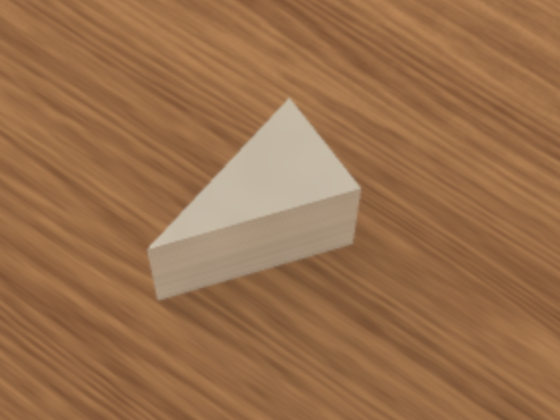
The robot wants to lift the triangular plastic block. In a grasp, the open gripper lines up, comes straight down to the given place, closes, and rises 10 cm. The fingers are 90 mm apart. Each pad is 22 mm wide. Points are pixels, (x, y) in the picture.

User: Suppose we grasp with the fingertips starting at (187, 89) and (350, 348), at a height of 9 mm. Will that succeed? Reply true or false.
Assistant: true
